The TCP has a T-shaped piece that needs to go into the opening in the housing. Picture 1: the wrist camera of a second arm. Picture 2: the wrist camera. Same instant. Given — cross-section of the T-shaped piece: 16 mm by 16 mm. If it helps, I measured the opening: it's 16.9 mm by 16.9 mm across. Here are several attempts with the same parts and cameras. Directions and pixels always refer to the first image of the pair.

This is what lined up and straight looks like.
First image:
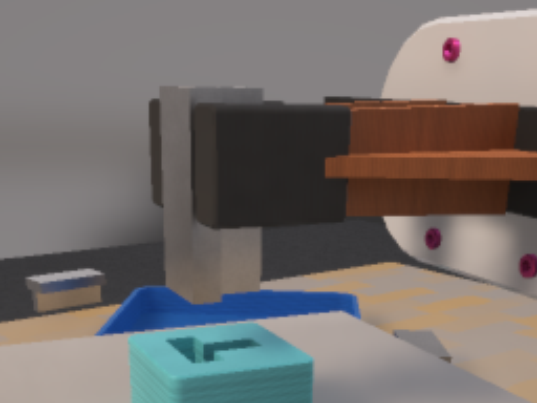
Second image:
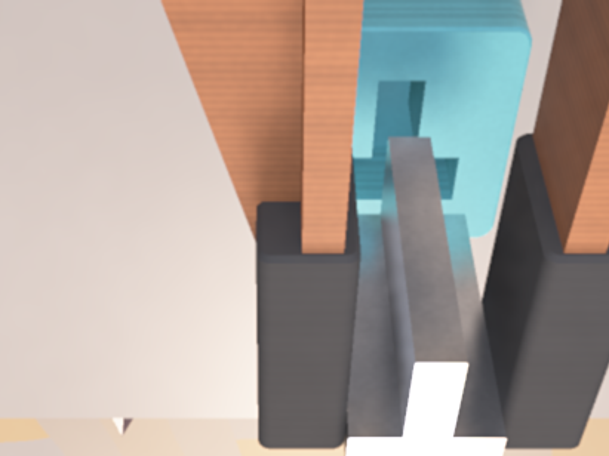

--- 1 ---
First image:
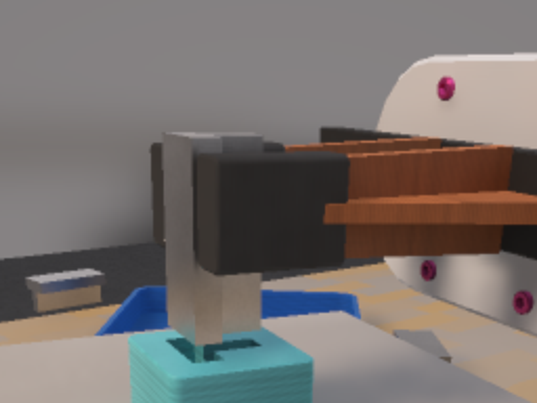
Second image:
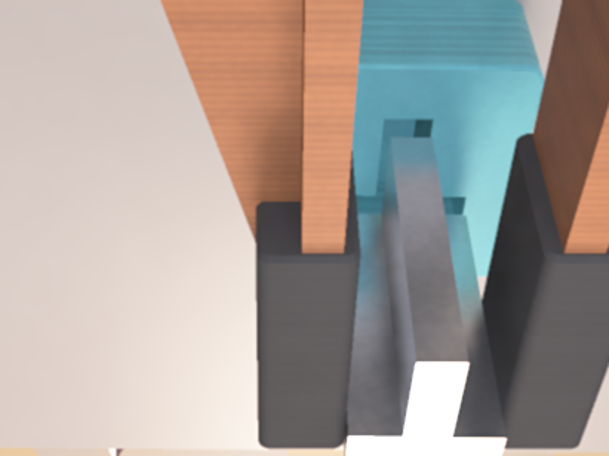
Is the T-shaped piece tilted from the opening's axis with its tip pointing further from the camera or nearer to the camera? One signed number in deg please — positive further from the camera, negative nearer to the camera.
0
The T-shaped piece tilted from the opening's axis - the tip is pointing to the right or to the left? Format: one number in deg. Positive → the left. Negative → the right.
0

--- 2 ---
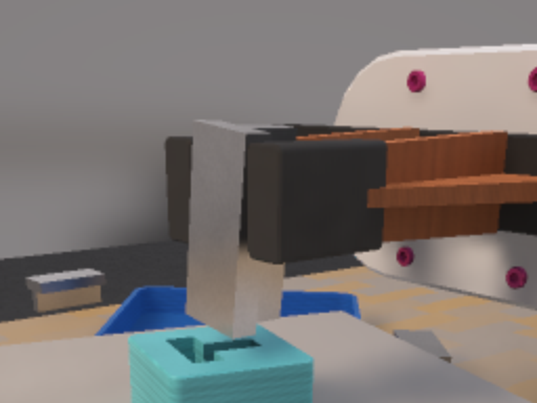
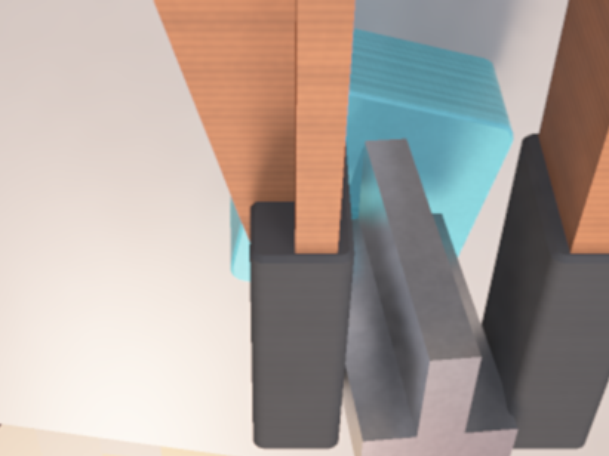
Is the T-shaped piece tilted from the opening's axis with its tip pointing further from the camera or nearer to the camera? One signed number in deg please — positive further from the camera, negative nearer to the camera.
4
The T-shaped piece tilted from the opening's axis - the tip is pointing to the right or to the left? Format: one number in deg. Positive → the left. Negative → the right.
4
